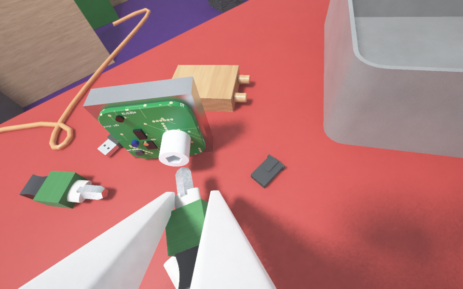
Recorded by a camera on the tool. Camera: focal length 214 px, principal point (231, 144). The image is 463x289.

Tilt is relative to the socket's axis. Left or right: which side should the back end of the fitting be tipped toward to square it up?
Left
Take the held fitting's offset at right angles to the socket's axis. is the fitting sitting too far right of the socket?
yes
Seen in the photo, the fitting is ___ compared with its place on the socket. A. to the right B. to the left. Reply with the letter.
A
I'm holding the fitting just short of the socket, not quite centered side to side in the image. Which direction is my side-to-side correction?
Leftward.
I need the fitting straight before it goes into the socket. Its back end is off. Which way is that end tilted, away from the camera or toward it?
Toward the camera.
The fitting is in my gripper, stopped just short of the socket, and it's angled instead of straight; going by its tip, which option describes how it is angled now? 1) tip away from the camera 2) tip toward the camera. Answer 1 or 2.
1
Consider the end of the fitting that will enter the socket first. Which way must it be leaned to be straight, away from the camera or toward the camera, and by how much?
Toward the camera, 5°
